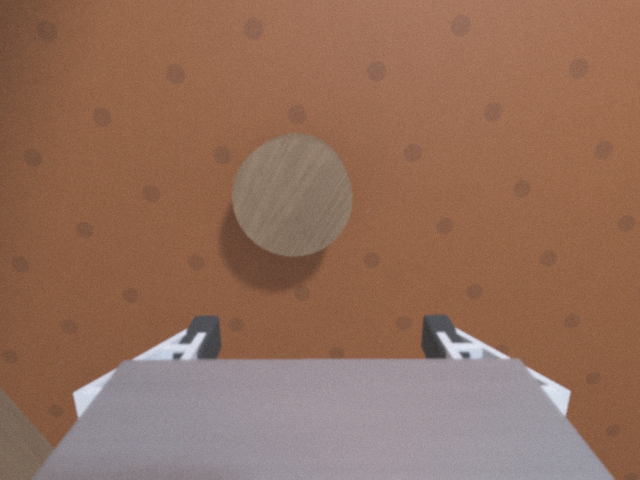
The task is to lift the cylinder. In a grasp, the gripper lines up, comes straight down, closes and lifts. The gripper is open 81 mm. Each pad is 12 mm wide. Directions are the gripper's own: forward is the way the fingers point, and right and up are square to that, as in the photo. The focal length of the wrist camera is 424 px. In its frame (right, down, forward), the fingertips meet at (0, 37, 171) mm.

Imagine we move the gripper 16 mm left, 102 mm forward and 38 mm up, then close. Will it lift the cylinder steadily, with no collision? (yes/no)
yes

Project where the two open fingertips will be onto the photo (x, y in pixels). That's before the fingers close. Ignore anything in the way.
(227, 191) and (360, 190)
